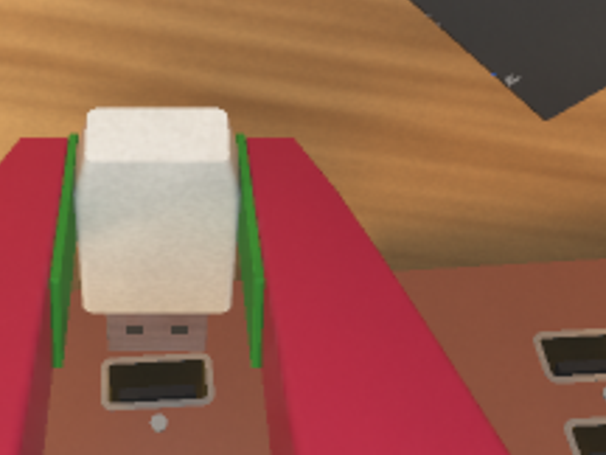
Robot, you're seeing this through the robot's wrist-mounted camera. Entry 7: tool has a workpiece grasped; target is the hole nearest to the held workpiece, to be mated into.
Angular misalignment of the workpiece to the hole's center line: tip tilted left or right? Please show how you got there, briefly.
Tip at [157, 334]
30 mm back along its center line: [157, 195]
If it were straight, that would be at [147, 176]
The difference has a component of 8.2 px right
At about 9.36 px/mm, that's 8.2 / 9.36 = 0.9 mm
Its back end leans asin(0.9 / 30) = 2° that way, so its tip points left
=> Left

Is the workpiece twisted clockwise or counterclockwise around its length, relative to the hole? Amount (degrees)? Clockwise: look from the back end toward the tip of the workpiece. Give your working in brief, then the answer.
Across its tip, its midline runs from [108, 334] to [205, 334]
Matched to the hole, that would run from [108, 336] to [205, 332]
So it's rolled about 3° clockwise
=> Clockwise, 3°

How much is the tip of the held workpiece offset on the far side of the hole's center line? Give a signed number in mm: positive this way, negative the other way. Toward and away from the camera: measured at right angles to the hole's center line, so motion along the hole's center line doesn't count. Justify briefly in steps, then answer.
Tip at [157, 334], hole at [157, 381]
Gap along the axis ≈ 8.9 mm
Pushed straight in, it lands at [159, 373]
Its miss has a component of 7.4 px away from the camera
Scale that way ≈ 7.71 px/mm
Offset = 7.4 / 7.71 = 1.0 mm
=> 1.0

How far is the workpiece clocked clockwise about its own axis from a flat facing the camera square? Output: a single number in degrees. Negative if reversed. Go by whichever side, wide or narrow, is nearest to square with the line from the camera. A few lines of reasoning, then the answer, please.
Across its tip, its midline runs from [108, 334] to [205, 334]
Square to the camera, that would run from [108, 334] to [205, 334]
So it's rolled about 0°
=> 0

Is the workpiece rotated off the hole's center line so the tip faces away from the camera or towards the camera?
Away
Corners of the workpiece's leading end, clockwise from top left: [109, 316], [205, 316], [206, 352], [107, 352]
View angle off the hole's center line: 29°
